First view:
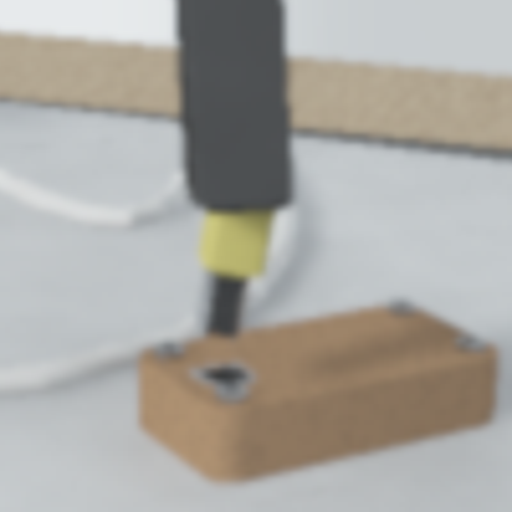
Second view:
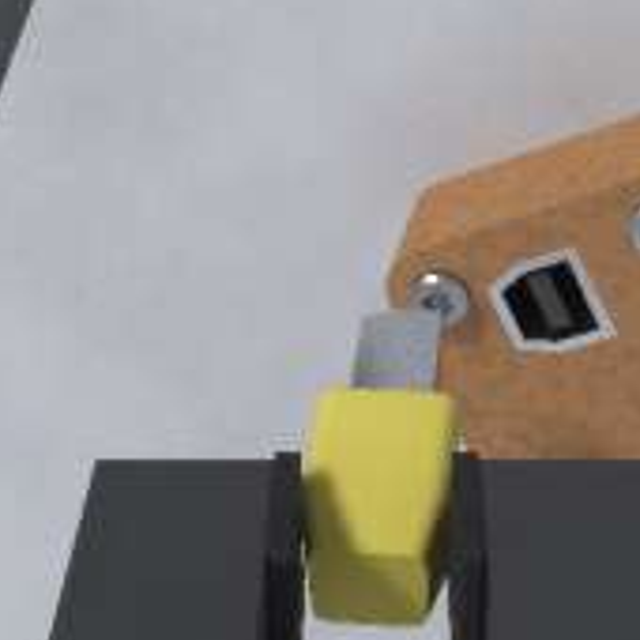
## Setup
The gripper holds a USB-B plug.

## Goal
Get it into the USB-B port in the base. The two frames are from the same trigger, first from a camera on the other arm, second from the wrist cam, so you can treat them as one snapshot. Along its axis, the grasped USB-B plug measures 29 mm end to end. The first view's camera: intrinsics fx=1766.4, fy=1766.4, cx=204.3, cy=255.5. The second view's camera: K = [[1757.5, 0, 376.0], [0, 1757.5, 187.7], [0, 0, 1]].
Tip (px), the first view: (217, 332)
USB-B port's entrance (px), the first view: (225, 375)
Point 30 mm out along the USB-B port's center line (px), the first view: (231, 222)
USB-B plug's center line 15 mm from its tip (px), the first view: (233, 250)
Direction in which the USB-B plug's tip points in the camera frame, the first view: [-0.18, 0.96, 0.21]
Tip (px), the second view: (403, 340)
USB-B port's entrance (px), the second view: (548, 305)
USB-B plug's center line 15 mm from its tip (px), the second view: (386, 458)
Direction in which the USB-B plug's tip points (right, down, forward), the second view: [0.11, -0.61, 0.79]
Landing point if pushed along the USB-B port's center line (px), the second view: (427, 267)
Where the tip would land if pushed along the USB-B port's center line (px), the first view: (215, 401)

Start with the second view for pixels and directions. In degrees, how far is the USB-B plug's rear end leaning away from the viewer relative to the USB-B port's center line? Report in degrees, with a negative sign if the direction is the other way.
8.1

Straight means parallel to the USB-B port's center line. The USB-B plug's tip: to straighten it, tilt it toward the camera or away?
Away, by 8.1°.

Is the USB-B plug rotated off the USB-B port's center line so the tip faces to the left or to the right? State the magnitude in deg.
6.8° left

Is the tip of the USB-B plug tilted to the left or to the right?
The tip is tilted to the left.

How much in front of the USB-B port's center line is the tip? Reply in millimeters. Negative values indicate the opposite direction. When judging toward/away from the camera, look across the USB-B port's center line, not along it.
0

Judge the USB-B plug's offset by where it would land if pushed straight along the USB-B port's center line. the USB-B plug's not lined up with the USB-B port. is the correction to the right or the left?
to the right

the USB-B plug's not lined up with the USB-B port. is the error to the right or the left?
to the left

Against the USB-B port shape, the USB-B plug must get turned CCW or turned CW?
CCW

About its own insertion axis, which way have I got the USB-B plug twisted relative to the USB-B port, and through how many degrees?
Clockwise, through 25.8 degrees.

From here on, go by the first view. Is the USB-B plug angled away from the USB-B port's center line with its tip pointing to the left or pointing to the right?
Left

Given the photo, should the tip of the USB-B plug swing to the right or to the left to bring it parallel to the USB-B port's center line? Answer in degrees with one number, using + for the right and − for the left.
8.7
